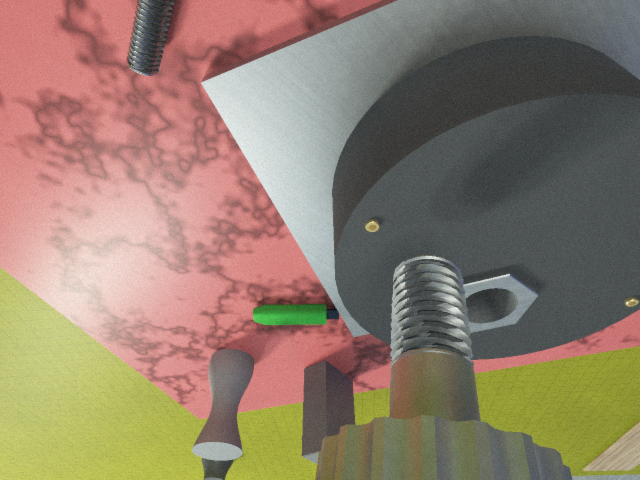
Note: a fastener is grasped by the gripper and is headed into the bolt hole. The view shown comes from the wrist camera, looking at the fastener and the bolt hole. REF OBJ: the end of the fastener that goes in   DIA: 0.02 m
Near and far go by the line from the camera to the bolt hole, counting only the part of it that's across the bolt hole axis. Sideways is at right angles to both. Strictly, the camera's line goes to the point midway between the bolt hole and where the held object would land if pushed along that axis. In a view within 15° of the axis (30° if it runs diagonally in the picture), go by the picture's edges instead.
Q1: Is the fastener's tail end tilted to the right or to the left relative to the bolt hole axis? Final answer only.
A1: Left
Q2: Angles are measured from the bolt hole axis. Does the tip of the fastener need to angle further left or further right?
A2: Further left
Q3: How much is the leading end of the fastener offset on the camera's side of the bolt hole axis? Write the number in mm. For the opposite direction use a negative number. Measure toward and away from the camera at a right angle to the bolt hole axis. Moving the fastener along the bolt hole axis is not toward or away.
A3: 41.2
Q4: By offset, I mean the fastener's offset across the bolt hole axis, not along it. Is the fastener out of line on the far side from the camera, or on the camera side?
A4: On the camera side, 41.2 mm.
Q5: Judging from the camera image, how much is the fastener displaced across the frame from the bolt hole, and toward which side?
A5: 15.4 mm toward the left
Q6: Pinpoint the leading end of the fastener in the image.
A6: [427, 276]
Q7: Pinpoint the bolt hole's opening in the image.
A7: [488, 306]
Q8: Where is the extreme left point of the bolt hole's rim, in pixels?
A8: [459, 313]
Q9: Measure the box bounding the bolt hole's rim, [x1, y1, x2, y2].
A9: [458, 288, 518, 323]
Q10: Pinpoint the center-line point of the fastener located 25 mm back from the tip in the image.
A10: [430, 352]
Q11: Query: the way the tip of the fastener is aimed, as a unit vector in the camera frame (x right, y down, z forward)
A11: [0.15, -0.69, 0.71]
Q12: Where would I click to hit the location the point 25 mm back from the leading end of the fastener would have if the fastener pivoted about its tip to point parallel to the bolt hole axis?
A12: [445, 352]
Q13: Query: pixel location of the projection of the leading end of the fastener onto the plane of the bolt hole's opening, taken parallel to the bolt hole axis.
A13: [419, 244]
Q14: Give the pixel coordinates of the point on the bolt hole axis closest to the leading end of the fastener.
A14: [499, 337]
